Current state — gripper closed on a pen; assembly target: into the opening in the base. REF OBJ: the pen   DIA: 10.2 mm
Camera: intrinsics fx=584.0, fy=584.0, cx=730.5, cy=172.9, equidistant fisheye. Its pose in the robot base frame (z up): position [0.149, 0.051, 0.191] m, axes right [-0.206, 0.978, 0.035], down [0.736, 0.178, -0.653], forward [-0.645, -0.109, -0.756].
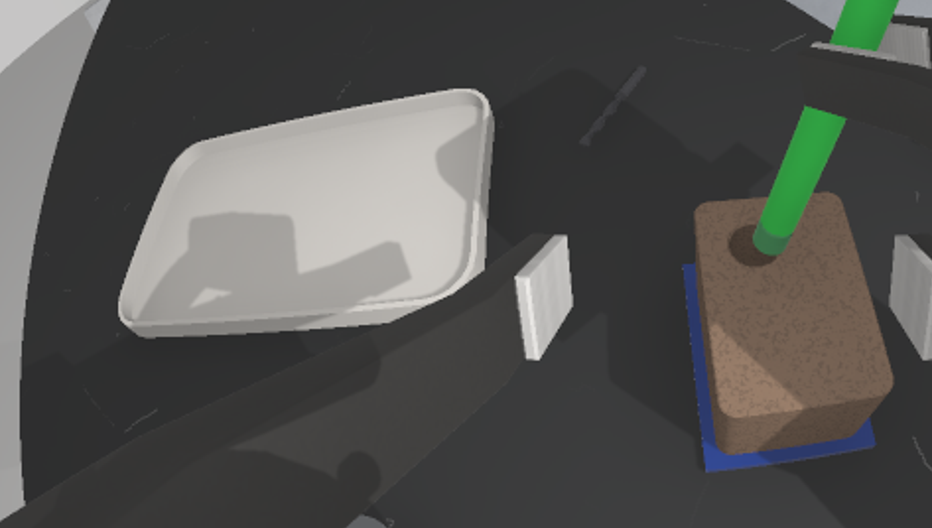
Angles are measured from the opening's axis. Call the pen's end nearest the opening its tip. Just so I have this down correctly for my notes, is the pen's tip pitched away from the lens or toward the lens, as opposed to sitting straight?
Toward
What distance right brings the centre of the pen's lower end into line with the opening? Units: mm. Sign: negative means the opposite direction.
-4.1
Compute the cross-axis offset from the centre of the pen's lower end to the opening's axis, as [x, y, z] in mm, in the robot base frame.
[-1.2, -4.2, 0.0]
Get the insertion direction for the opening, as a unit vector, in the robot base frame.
[0.00, 0.00, -1.00]
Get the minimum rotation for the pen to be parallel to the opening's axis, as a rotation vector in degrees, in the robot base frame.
[10, 7, 0]
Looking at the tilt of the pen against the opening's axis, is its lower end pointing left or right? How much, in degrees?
left, 10°
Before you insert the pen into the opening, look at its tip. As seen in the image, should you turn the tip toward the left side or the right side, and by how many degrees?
The right side, 10 degrees
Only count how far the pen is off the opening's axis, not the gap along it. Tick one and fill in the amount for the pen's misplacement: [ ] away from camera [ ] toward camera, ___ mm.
Toward camera, 1.5 mm
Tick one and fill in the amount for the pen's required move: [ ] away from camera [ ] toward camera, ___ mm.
Away from camera, 1.5 mm
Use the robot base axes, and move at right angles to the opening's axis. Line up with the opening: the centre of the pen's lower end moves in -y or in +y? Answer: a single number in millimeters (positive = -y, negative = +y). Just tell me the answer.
4.2
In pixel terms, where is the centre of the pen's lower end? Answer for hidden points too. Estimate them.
(768,243)
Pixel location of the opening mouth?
(754,243)
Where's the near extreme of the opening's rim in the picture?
(751,264)
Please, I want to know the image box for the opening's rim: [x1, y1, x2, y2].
[729, 223, 779, 264]
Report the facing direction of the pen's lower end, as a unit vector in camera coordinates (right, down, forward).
[-0.22, 0.69, 0.69]
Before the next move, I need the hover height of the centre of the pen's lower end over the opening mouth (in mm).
3.2 mm
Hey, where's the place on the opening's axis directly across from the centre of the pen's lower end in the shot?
(755,237)
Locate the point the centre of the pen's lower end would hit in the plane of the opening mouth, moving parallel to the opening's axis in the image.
(767,249)
